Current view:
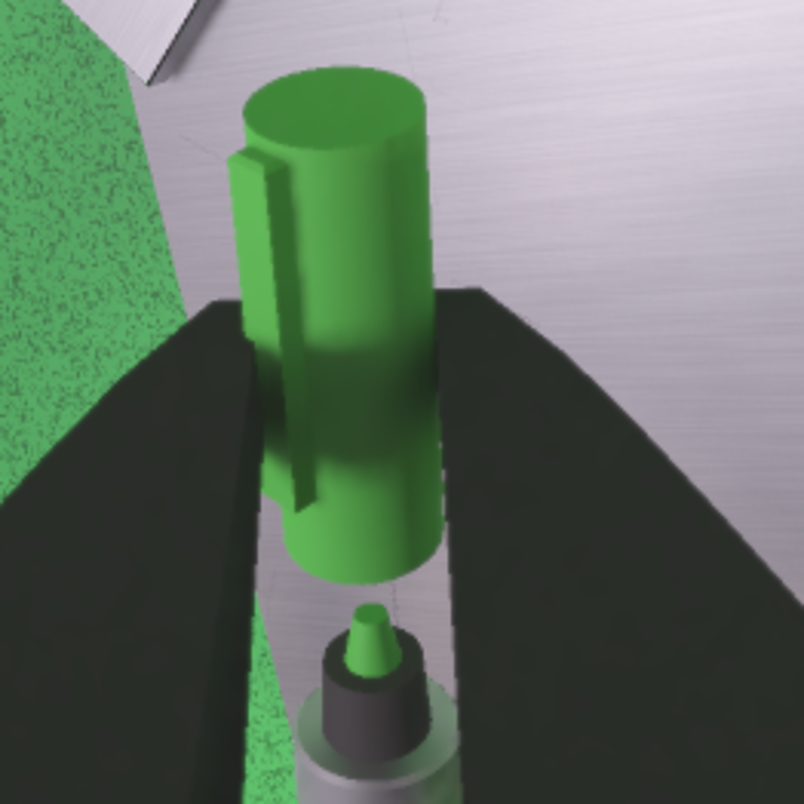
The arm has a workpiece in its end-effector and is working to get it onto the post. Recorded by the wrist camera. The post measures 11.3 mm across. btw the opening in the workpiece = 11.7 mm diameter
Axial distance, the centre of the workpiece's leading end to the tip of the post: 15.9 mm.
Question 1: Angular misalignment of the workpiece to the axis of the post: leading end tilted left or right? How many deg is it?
1° right
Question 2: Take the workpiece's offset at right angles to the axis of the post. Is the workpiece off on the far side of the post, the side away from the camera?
No
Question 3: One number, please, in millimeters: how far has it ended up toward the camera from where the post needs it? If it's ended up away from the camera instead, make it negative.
+7.9 mm
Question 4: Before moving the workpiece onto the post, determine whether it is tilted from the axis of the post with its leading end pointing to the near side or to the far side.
Far side
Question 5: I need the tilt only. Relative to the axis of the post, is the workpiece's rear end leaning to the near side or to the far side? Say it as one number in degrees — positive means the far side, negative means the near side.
-3
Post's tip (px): [370, 613]
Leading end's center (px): [364, 531]
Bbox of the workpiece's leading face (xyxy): [284, 480, 444, 587]
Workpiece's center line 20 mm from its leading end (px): [351, 351]
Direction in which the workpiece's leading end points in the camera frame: [0.04, 0.89, 0.45]
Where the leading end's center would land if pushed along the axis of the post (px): [372, 668]
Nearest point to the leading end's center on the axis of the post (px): [362, 480]
